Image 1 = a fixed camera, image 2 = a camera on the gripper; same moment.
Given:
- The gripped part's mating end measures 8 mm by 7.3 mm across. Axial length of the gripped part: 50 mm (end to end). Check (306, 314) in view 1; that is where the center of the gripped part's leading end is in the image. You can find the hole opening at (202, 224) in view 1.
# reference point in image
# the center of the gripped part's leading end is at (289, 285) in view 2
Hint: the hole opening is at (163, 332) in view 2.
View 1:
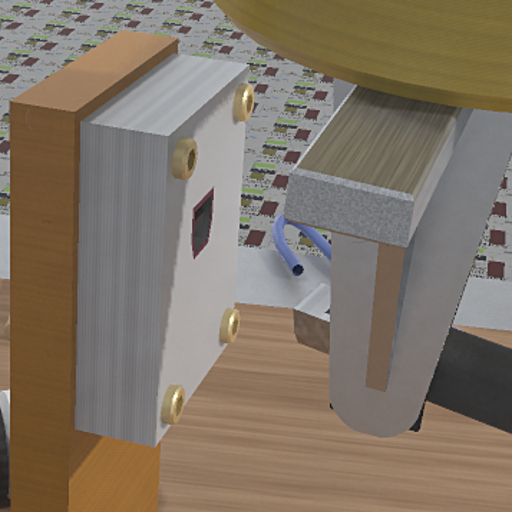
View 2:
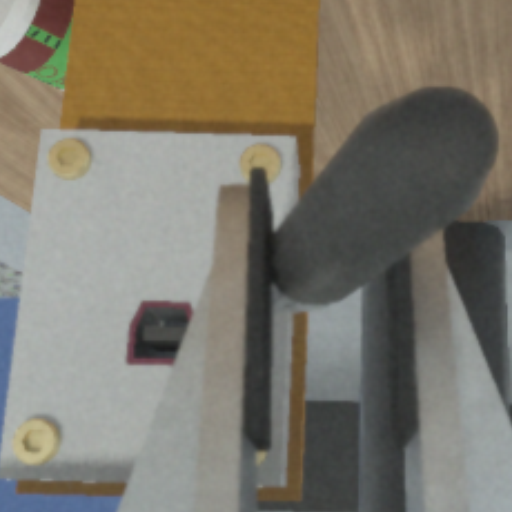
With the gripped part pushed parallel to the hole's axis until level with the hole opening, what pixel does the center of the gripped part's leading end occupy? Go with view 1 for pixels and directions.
(158, 285)
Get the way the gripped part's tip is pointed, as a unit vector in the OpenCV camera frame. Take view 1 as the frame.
[-0.83, -0.27, 0.49]
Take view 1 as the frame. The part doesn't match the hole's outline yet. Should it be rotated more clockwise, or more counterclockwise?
It should be rotated more clockwise.
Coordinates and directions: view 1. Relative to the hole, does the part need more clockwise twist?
Yes.
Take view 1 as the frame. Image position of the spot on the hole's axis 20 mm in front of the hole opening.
(314, 244)
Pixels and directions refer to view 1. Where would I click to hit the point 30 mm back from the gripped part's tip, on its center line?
(482, 380)
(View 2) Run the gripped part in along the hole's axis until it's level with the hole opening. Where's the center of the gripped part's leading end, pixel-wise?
(297, 321)
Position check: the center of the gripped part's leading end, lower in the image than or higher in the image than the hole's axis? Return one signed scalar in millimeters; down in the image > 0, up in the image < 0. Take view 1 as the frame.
11.2
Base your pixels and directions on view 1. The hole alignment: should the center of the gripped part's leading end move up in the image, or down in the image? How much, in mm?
Up, 11.2 mm
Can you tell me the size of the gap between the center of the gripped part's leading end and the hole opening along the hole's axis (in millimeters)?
24.4 mm
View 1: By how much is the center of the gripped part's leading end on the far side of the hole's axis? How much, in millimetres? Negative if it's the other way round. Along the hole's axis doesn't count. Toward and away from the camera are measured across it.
-17.5
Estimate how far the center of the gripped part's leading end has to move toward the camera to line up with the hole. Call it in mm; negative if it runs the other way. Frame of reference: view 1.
-17.5
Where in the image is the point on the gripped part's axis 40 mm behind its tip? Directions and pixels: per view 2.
(401, 178)
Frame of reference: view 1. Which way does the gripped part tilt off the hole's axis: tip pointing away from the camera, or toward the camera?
Away
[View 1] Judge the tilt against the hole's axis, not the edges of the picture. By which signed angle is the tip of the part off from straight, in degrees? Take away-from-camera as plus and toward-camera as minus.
+15°
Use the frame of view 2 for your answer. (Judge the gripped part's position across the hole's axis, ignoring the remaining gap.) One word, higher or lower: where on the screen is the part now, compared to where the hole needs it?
higher
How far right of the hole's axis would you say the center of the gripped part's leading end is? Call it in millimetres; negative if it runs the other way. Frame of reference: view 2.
20.7
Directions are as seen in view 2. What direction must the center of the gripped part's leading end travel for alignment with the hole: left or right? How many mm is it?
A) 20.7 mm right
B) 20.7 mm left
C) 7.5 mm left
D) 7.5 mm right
B
